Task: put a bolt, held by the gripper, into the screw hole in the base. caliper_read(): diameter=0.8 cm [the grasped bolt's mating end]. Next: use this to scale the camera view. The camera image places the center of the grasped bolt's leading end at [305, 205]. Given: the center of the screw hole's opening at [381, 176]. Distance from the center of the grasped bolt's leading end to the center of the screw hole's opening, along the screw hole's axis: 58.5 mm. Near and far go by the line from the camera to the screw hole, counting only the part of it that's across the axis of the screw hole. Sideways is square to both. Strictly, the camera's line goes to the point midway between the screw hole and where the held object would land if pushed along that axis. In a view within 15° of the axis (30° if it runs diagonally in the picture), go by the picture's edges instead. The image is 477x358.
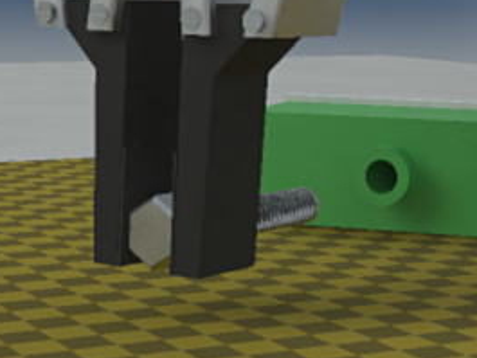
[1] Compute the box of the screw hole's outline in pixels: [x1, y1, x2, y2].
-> [365, 159, 397, 194]
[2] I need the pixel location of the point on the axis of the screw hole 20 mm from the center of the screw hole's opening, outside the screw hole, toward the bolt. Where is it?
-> [357, 186]
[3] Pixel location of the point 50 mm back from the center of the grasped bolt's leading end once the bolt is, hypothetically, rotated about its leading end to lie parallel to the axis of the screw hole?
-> [218, 240]
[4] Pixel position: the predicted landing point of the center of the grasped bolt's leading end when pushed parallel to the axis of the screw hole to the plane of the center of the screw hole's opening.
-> [381, 173]
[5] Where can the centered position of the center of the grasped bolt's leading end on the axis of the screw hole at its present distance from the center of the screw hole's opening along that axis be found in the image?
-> [305, 208]
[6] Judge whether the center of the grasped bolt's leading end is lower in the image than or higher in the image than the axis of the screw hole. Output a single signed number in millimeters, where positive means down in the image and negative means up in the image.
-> -1
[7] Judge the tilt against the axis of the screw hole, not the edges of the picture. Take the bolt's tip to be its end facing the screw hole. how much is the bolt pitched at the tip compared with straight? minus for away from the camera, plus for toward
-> +14.3°
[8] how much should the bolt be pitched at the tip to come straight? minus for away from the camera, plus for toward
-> -14.3°
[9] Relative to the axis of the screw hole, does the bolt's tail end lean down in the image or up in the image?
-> Up
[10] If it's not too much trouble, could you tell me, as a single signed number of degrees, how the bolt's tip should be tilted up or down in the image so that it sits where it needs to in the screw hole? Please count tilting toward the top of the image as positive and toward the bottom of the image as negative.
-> +6.8°
